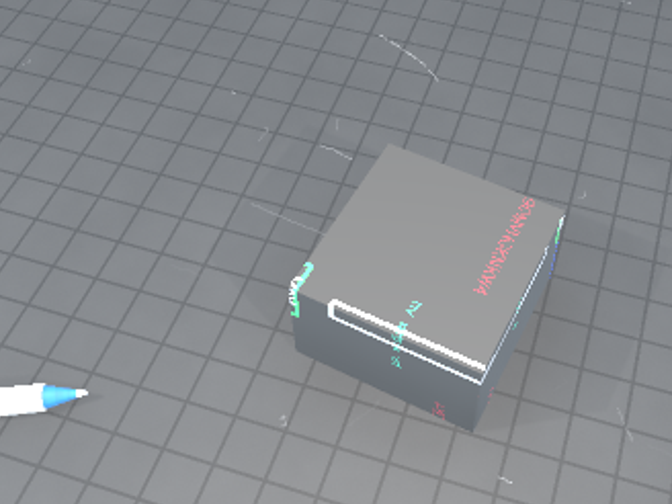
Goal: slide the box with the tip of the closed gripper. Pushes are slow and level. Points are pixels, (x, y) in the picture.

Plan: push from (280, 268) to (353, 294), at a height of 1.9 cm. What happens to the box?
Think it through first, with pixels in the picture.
In the picture, it goes mostly right.
The center of mass is at (428, 281). Projected to the push's height, it's at (428, 287).
The push's line passes below the center of mass.
Pushing right, below the center of mass, turns it counterclockwise.
Answer: It slides, and turns counterclockwise by about 15° (seen from above).
